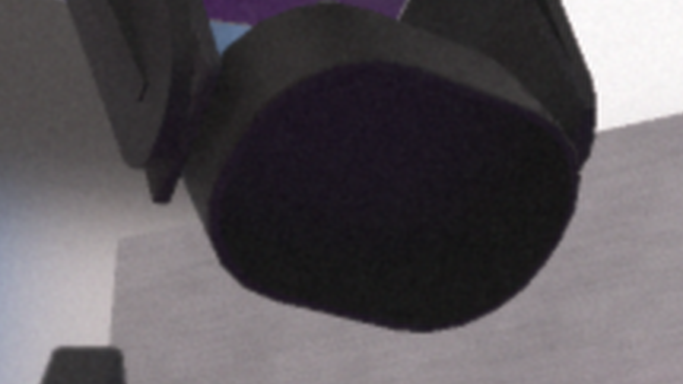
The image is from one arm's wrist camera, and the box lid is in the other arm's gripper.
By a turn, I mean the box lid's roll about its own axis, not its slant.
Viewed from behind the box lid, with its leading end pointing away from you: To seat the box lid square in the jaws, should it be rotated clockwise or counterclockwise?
clockwise

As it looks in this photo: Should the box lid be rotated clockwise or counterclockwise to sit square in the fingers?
counterclockwise

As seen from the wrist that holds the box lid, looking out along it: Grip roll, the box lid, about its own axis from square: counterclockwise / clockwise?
counterclockwise

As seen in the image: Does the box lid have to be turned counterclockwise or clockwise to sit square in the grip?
counterclockwise
